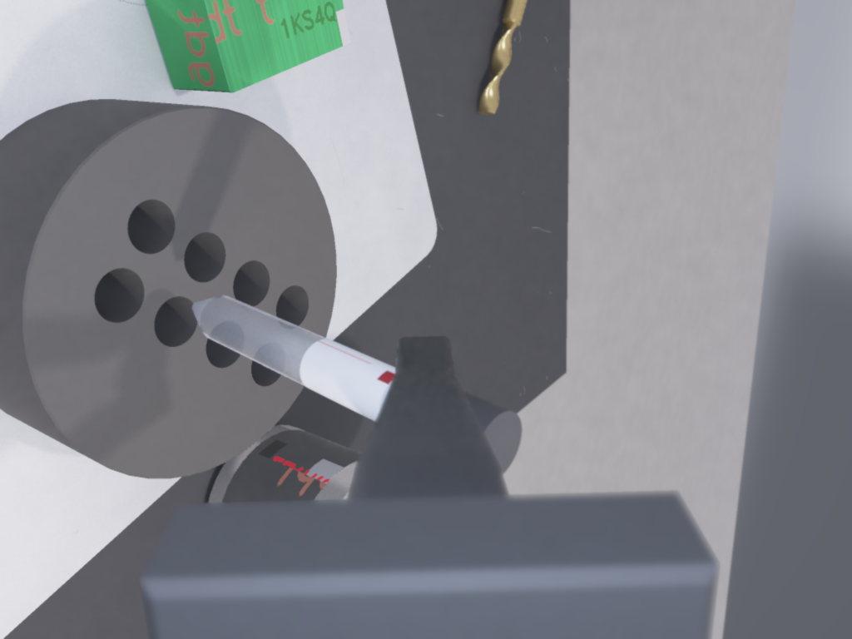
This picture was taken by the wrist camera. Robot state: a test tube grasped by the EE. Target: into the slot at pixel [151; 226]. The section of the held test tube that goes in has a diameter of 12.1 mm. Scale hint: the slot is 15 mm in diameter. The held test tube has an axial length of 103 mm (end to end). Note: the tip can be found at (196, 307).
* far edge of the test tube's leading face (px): (201, 308)
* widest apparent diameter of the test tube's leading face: 11 px
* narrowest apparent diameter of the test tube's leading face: 9 px
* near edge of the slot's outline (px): (128, 219)
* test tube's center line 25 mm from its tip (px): (252, 332)
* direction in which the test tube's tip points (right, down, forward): [-0.74, -0.27, 0.62]
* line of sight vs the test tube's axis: 37°
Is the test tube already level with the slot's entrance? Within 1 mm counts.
no
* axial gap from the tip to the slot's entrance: 16.3 mm
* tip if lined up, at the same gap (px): (189, 235)
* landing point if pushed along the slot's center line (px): (160, 296)
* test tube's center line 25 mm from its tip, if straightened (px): (259, 326)
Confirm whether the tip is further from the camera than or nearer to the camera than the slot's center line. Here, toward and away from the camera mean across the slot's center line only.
further
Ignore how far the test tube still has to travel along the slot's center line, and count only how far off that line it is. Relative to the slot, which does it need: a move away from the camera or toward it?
toward
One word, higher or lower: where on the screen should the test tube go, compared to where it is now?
higher
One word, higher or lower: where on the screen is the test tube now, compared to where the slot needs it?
lower
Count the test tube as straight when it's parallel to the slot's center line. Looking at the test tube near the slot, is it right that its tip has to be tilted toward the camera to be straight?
Yes
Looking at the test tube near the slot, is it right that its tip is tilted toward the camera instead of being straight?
No
